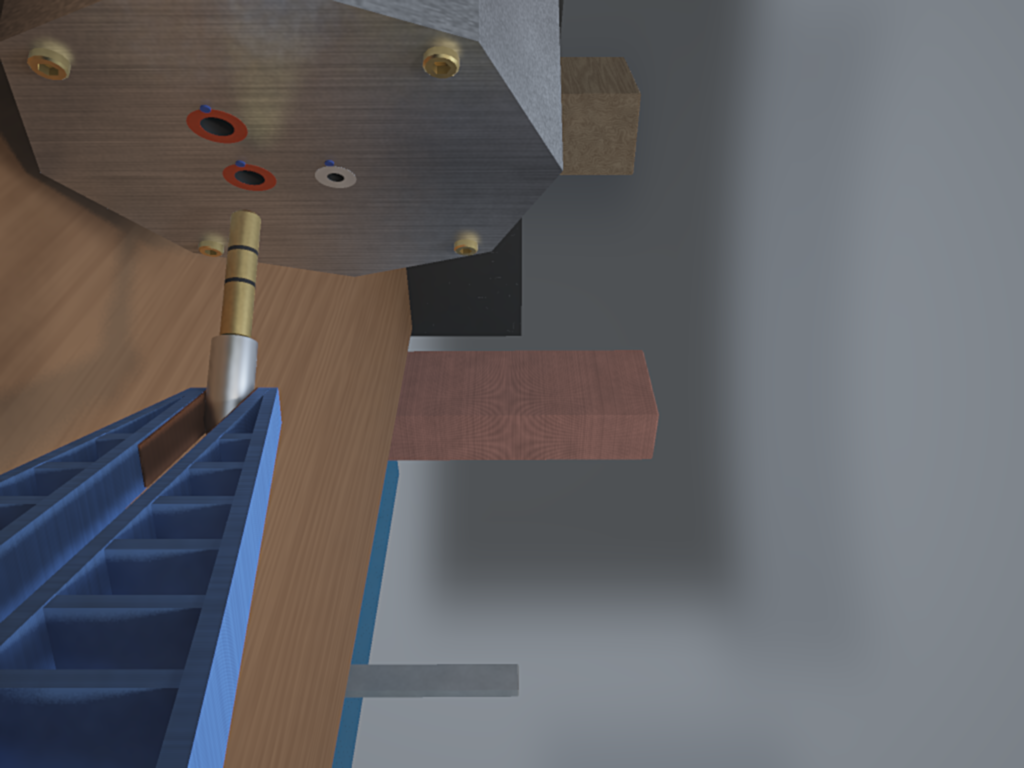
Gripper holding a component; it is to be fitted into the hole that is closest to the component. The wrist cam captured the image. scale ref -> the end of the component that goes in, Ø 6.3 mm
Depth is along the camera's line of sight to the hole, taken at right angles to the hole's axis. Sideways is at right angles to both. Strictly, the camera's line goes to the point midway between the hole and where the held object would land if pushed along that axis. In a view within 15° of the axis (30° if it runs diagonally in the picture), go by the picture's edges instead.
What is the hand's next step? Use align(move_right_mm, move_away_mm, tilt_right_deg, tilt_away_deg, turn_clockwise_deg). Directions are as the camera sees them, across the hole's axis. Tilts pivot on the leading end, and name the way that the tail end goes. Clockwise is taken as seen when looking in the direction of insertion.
align(0.0, -0.1, 0, 0, 0)
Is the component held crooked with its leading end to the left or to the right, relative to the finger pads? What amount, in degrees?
1° left
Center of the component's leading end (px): [246, 214]
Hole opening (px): [249, 177]
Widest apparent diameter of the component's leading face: 21 px
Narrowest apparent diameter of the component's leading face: 9 px
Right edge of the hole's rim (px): [264, 180]
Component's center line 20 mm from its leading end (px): [238, 298]
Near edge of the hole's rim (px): [250, 170]
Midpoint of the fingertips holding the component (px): [236, 405]
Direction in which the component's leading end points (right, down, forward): [-0.01, -0.96, 0.26]
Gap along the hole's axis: 9.1 mm
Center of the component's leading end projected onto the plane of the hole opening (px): [249, 177]
